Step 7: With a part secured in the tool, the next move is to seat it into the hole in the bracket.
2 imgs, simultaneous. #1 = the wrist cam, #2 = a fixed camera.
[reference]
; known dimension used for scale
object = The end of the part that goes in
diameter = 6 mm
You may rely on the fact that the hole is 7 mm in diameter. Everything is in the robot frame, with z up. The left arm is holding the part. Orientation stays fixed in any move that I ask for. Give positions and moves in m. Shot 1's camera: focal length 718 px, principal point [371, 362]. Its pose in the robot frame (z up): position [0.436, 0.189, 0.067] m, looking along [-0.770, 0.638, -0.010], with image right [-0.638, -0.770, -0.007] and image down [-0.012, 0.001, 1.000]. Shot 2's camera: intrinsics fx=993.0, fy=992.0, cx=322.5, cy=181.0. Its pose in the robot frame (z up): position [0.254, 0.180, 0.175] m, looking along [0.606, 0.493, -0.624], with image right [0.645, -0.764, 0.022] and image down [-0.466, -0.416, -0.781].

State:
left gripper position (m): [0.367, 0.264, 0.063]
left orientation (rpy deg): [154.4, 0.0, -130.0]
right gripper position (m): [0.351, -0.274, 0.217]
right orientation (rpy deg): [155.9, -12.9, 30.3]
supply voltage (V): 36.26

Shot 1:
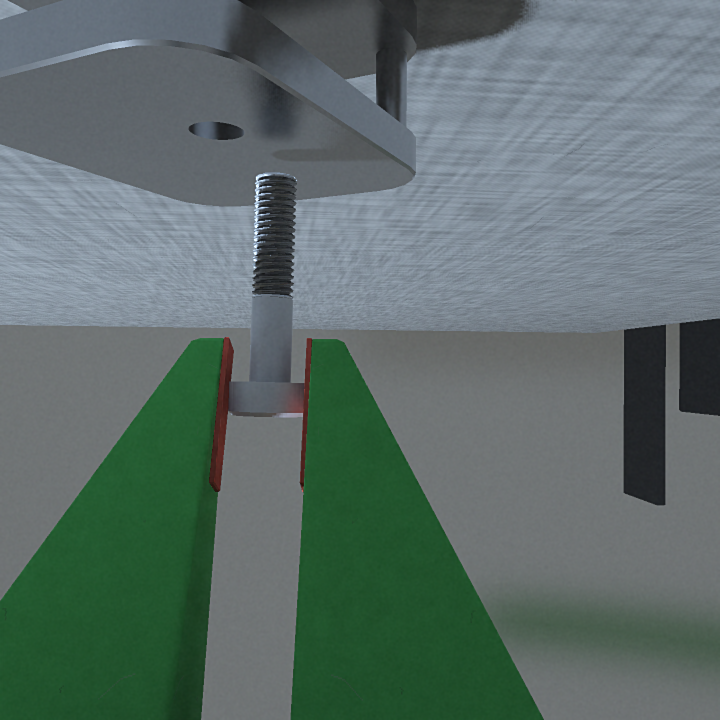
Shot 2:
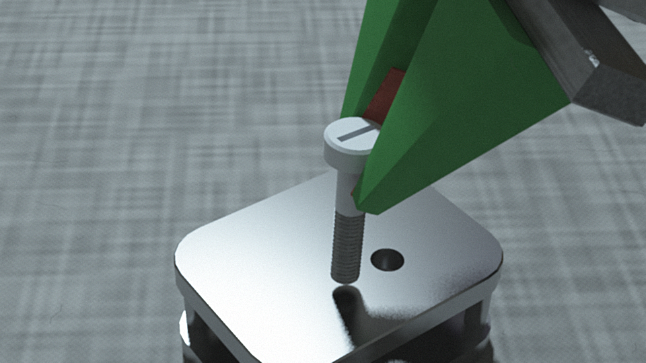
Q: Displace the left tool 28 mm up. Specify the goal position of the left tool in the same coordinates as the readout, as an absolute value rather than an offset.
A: [0.367, 0.264, 0.091]
